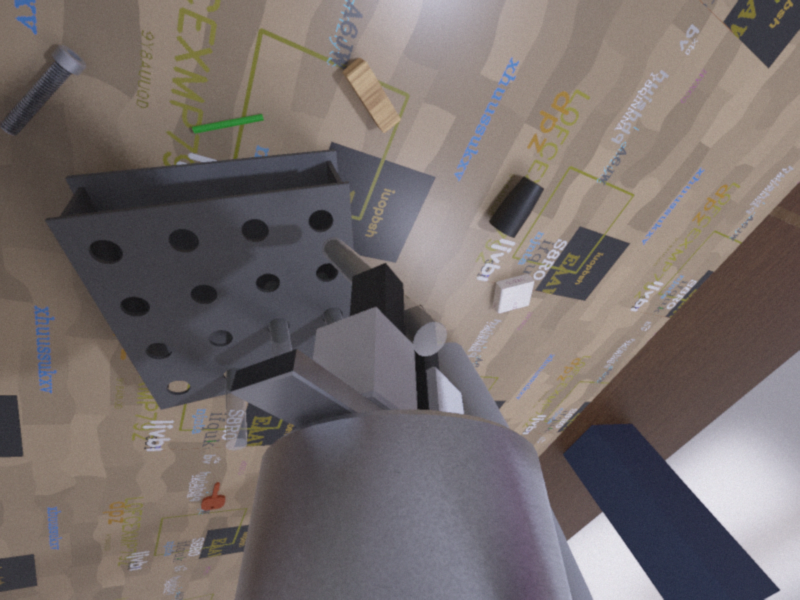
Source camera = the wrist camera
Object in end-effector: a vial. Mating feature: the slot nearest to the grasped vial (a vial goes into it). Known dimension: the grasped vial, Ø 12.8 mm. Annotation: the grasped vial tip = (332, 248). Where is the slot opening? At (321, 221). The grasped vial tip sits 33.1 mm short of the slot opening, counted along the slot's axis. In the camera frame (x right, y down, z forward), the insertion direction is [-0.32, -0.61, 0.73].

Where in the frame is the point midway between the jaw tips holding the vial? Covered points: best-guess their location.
(396, 299)
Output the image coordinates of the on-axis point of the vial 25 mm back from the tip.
(347, 261)
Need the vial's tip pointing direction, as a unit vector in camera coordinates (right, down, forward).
[-0.43, -0.38, 0.82]
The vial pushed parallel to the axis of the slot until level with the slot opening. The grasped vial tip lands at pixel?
(322, 220)
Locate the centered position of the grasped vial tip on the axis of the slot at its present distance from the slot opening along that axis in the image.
(331, 248)
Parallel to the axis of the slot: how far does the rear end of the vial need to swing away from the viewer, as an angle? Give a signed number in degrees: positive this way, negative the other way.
11
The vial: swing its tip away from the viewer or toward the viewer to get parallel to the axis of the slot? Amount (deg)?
11 degrees toward
